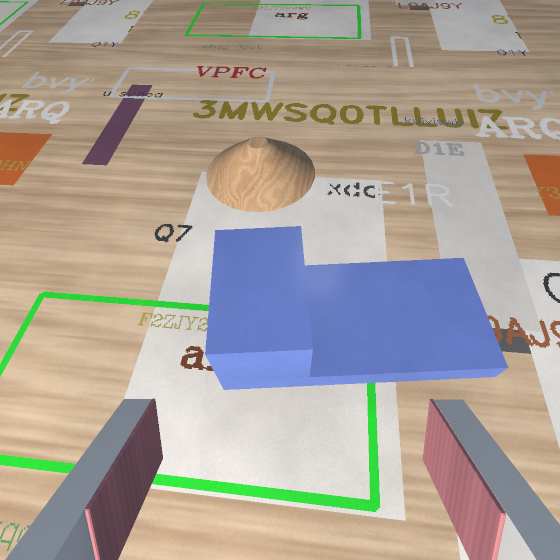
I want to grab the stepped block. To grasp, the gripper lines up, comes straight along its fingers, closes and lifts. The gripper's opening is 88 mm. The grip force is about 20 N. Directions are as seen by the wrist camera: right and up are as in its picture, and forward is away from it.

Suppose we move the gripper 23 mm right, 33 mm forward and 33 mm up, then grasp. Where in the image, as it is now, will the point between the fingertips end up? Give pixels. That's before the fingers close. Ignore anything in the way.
(343, 318)

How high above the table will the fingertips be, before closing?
26 mm

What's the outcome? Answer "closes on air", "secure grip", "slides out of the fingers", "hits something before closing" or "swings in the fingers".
hits something before closing

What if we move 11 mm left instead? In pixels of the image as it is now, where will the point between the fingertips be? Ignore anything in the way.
(258, 428)

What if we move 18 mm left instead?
(237, 429)
